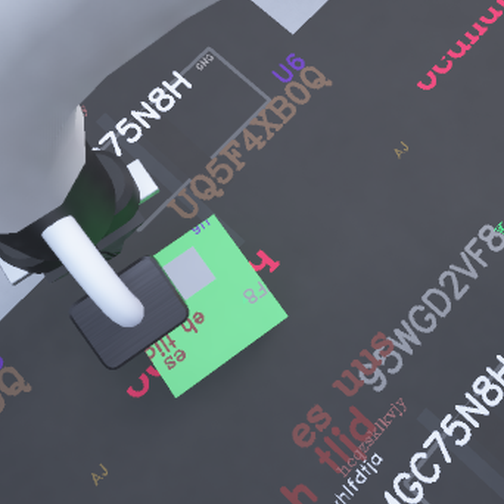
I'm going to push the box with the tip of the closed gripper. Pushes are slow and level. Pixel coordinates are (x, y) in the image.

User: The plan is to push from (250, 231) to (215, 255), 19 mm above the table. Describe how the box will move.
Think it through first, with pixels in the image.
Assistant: In the image, it goes mostly left.
The center of mass is at (197, 305).
The push's line passes above the center of mass.
Pushing left, above the center of mass, turns it counterclockwise.
Answer: It slides, and turns counterclockwise by about 10° (seen from above).
